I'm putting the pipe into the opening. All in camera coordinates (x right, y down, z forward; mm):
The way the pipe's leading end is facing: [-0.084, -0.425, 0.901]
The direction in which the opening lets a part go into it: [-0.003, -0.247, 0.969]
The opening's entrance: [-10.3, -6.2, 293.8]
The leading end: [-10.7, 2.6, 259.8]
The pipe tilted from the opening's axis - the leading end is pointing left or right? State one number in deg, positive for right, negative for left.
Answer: -5
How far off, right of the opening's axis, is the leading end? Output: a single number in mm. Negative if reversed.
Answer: -0.6
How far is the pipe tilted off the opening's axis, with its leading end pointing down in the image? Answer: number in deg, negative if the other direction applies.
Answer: -11
